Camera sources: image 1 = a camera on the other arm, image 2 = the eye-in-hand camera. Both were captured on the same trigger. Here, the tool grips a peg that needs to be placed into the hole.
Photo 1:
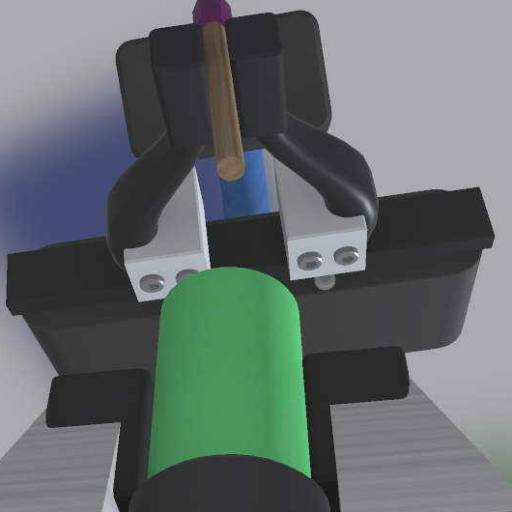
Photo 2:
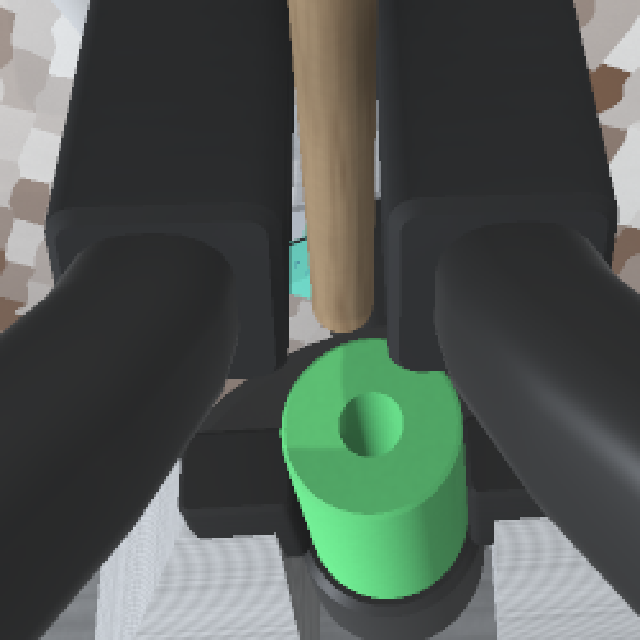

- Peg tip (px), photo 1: (230, 168)
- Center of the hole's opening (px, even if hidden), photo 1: (229, 315)
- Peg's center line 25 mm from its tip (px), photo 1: (221, 89)
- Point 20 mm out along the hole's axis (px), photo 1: (230, 207)
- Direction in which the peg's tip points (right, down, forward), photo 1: [0.08, 0.64, -0.77]
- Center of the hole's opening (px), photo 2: (371, 424)
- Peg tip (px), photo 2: (342, 302)
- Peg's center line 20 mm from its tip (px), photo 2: (338, 178)
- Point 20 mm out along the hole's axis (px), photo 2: (352, 333)
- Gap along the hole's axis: 33.6 mm
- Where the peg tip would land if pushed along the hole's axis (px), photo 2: (376, 464)
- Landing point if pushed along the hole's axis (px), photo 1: (230, 336)
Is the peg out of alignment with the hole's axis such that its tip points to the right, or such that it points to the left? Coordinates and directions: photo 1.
Right
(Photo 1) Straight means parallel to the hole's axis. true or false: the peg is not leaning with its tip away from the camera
true
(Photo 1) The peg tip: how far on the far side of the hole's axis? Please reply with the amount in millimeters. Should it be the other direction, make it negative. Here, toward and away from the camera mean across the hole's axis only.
3.6
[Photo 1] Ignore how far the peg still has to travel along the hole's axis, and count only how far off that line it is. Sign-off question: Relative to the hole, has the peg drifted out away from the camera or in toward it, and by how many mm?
Out away from the camera, 3.6 mm
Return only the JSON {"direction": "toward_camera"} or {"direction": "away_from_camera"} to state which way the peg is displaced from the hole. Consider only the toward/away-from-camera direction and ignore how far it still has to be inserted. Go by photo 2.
{"direction": "toward_camera"}
